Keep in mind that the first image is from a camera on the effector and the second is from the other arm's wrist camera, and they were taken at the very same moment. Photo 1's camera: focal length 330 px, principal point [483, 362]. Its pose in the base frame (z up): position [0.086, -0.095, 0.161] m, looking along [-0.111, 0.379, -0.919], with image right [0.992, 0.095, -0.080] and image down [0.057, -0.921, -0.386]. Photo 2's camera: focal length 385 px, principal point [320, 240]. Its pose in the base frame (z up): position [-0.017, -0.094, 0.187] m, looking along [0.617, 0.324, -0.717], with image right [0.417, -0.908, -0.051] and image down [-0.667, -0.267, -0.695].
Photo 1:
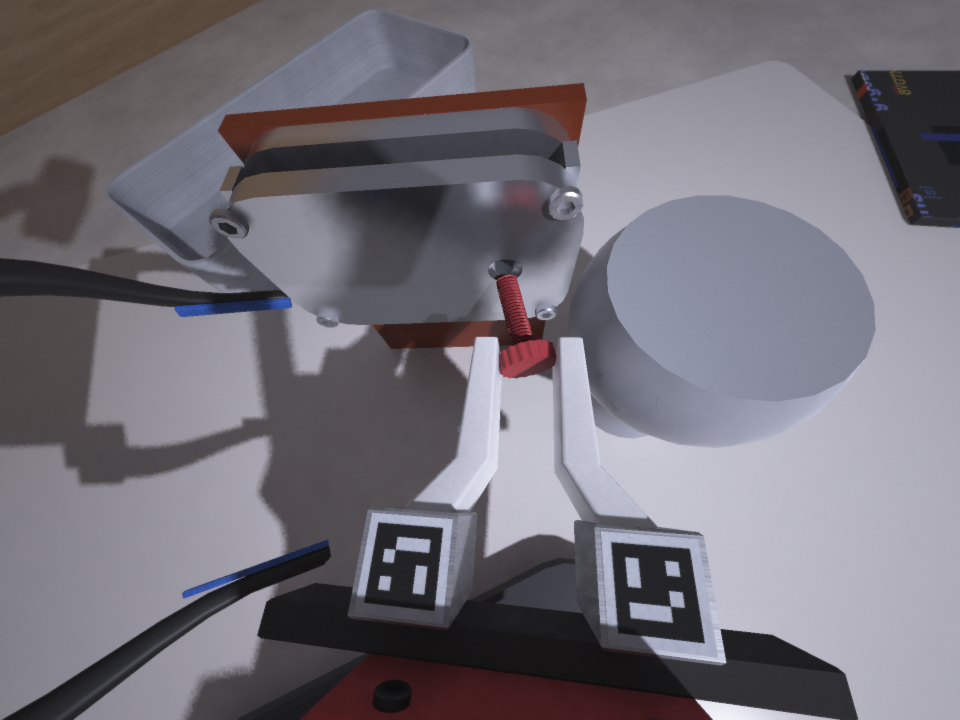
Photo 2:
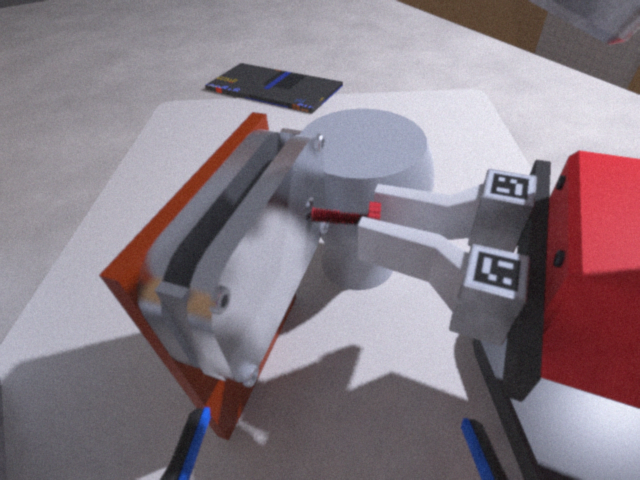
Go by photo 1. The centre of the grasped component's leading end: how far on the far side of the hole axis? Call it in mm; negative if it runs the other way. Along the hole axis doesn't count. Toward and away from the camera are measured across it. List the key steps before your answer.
Photo 1: tip at [506, 280], hole at [505, 270]
Photo 2: tip at [312, 214], hole at [309, 208]
Let g be the gap along the axis, d the offset away from photo 1's camera, and s the offset to the right in photo 1
s ≈ 0.2 mm
In photo 1 it looks 2.6 mm out along the axis: 0.79 g + 0.62 d = 2.6
In photo 2 it looks 2.1 mm across the axis (down is positive): 0.72 d - 0.69 s = 2.1
Solving: g = 0.9 mm, d = 3.1 mm
Answer: 3.1
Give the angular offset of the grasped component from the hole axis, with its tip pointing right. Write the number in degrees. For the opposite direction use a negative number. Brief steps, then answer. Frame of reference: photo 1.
Tip at [506, 280]
20 mm back along its center line: [523, 346]
If it were straight, that would be at [508, 346]
The difference has a component of 15.8 px right
At about 4.0 px/mm, that's 15.8 / 4.0 = 4.0 mm
Its rear end leans asin(4.0 / 20) = 12° that way, so its tip points left
Answer: -12
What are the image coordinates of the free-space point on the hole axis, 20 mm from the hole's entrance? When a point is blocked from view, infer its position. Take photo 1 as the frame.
[506, 338]
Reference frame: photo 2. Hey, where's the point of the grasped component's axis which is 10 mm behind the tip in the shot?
[337, 217]
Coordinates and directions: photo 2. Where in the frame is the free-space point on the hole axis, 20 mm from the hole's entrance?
[359, 218]
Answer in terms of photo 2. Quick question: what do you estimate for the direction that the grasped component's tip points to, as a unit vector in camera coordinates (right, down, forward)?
[-0.99, -0.10, 0.10]
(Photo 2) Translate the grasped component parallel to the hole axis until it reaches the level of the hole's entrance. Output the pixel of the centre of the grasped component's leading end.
[310, 214]
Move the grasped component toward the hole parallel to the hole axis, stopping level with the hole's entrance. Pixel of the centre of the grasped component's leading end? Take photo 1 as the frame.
[506, 278]
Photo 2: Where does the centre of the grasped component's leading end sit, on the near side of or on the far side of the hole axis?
far side
